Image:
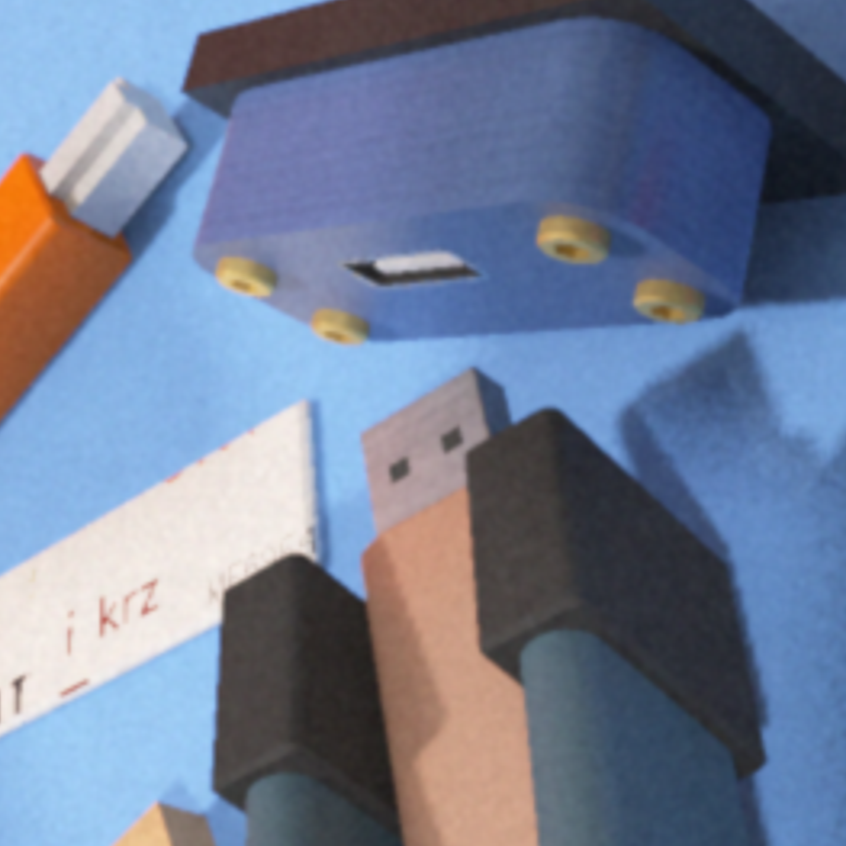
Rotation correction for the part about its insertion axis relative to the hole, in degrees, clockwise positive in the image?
-5
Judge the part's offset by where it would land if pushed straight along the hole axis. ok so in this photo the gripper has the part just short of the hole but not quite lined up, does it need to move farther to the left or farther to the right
farther to the left
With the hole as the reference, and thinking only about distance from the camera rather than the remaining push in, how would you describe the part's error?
Further from the camera than the target
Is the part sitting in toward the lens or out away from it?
out
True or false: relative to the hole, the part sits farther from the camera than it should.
True
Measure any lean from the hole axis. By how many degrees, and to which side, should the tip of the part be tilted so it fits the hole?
19° to the right
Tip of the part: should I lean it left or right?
Right.
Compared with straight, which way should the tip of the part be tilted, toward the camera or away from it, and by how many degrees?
Toward the camera, 24°
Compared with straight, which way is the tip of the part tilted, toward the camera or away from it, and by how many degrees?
Away from the camera, 24°
